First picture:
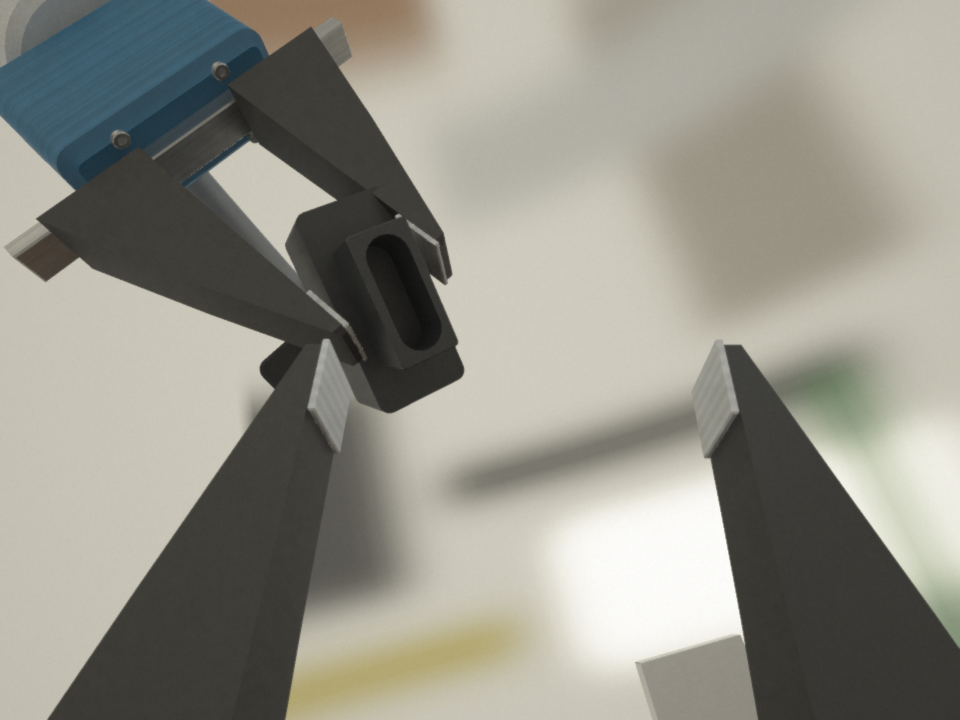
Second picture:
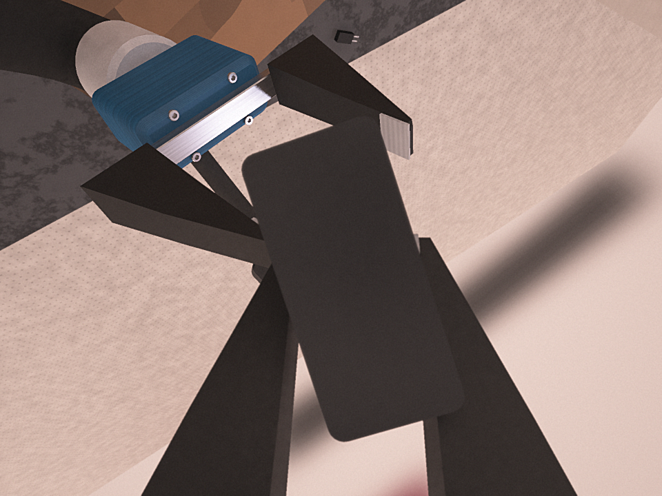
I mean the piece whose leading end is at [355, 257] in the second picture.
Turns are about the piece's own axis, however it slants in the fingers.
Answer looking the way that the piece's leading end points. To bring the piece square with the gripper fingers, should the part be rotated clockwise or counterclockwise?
clockwise

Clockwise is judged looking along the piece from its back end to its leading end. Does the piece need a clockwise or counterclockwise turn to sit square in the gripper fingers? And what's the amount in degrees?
clockwise, 18.2°

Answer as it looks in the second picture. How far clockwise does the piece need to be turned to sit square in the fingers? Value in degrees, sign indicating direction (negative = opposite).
+18.2

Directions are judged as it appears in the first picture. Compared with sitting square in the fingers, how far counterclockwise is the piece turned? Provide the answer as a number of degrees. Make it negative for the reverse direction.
-18.2
